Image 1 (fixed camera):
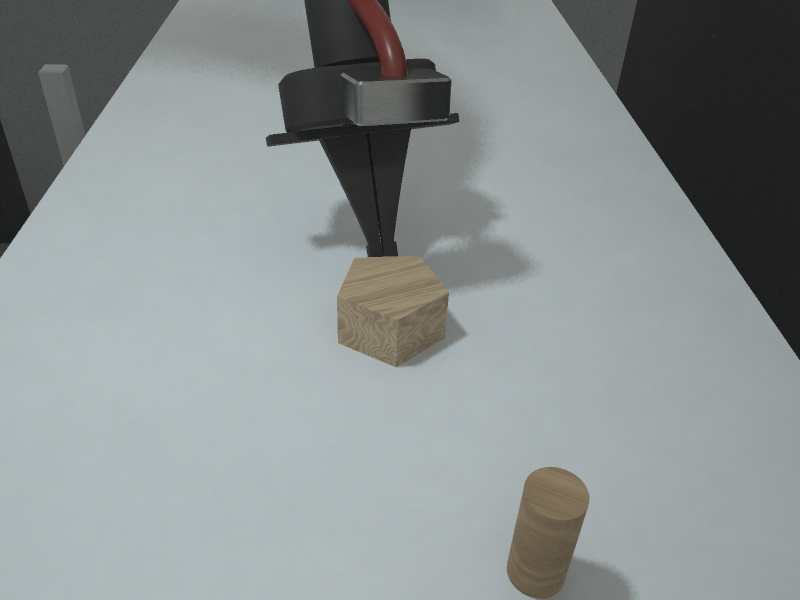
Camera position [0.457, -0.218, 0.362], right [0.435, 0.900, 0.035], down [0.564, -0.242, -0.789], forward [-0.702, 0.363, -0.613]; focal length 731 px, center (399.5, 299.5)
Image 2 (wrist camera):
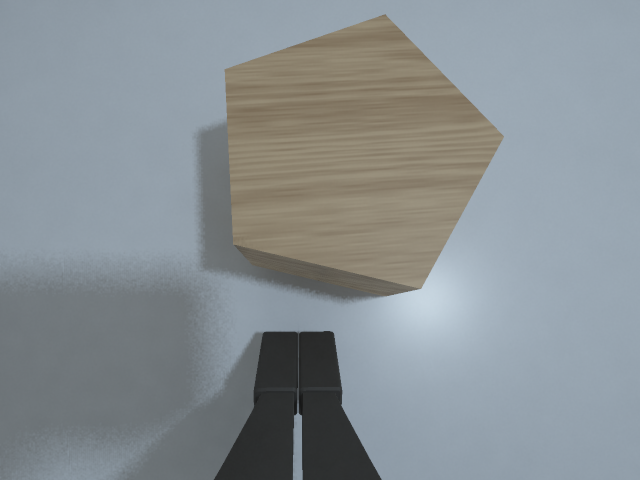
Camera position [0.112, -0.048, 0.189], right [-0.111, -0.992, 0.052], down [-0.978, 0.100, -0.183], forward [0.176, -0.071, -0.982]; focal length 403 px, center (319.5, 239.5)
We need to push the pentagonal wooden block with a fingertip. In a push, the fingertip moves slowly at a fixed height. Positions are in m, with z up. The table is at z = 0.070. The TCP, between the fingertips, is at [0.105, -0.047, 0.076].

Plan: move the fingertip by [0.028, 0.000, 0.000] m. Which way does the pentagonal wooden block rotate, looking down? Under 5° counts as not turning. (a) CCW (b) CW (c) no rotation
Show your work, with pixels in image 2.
The push goes from [298, 342] to [290, 243].
In image 2, it goes mostly up.
The center of mass is at [345, 173]. Projected to the push's height, it's at [341, 187].
The push's line passes left of the center of mass.
Pushing up, left of the center of mass, turns it clockwise.
Answer: b
